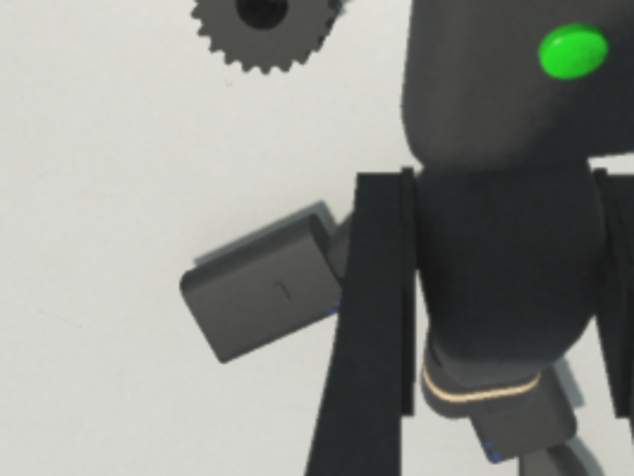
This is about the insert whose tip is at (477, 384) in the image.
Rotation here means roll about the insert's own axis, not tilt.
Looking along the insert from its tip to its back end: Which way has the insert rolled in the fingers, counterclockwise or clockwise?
clockwise
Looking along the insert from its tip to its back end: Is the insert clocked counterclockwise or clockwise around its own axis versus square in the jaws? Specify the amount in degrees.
11° clockwise
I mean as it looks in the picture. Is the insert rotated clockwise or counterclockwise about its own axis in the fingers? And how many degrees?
11° counterclockwise
